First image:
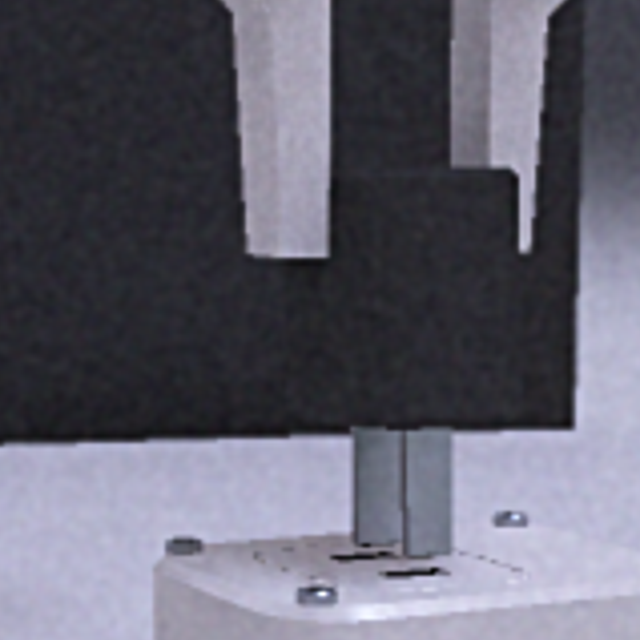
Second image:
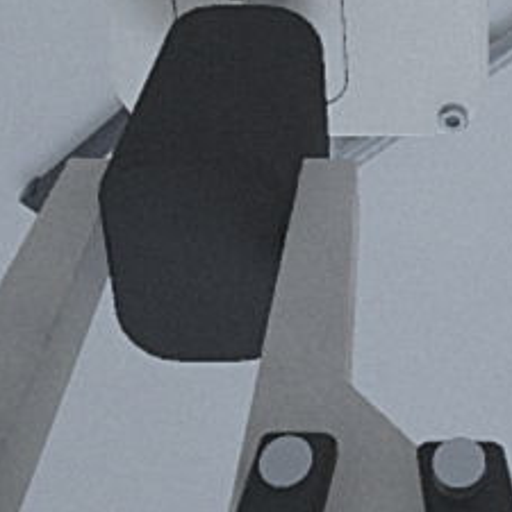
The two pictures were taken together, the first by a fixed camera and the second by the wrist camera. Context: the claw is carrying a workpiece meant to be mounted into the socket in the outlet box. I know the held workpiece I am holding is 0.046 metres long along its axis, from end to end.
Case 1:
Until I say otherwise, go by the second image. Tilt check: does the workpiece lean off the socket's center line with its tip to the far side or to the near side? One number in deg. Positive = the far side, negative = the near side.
3
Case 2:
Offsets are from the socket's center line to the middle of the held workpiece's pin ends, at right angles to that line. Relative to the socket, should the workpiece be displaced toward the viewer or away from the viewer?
Away from the viewer
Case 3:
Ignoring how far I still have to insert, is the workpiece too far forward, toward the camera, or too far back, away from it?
It's too far forward.
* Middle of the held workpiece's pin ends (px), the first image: [402, 550]
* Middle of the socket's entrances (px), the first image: [388, 564]
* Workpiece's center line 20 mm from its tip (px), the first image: [400, 388]
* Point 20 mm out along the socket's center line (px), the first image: [390, 402]
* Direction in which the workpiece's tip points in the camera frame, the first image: [0.01, 0.99, 0.11]
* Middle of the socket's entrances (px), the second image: [259, 24]
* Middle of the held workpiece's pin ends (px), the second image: [272, 28]
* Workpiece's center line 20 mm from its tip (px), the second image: [245, 114]
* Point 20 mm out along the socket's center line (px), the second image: [231, 115]
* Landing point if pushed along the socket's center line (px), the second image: [273, 21]
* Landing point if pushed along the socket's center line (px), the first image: [402, 562]
